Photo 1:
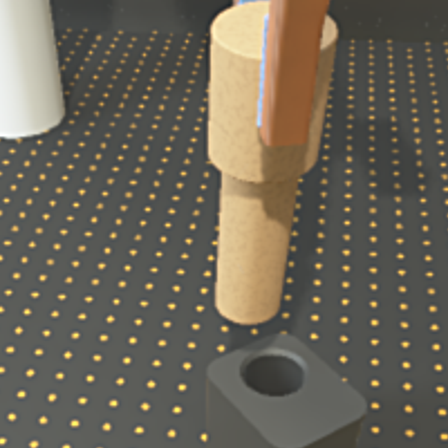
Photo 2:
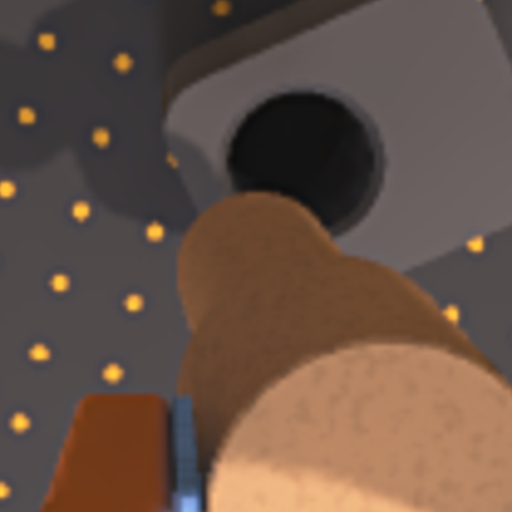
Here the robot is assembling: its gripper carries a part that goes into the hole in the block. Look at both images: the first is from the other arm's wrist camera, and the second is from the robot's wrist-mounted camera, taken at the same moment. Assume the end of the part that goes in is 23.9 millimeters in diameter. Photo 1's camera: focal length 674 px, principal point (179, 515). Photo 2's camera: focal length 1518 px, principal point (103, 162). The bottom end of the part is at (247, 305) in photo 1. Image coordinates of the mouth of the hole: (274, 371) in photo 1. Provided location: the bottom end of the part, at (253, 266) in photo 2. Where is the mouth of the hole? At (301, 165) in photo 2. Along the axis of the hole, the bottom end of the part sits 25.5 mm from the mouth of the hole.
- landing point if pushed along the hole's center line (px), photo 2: (243, 228)
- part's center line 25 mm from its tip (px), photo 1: (253, 247)
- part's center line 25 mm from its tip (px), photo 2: (277, 312)

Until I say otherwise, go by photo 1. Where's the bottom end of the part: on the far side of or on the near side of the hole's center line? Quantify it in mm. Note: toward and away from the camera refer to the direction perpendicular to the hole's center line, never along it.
7 mm to the far side
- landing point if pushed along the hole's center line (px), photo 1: (243, 358)

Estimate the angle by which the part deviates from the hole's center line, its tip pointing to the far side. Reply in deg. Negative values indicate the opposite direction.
3

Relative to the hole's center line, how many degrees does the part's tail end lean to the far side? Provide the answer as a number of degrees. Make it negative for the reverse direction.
-3
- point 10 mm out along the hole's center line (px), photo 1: (276, 352)

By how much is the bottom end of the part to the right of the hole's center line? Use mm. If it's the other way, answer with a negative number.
-13

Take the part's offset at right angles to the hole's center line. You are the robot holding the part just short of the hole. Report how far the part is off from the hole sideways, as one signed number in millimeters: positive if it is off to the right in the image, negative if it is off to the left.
-13 mm
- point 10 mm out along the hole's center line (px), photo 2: (307, 177)

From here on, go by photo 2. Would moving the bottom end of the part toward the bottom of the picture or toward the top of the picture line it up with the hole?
up

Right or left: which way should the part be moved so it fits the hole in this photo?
right

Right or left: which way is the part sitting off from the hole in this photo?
left
